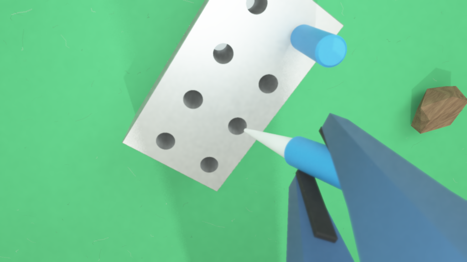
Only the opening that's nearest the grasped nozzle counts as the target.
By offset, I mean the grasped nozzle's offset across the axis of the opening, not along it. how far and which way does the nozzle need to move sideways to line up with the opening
3.5 mm left
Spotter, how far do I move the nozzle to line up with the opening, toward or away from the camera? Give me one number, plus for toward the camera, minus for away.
-1.6 mm
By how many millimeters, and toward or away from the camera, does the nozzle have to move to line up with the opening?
1.6 mm away from the camera.
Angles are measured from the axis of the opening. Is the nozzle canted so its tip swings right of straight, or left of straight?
Left
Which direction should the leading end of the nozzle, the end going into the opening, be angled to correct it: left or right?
right
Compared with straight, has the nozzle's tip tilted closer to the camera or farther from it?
Farther from the camera.
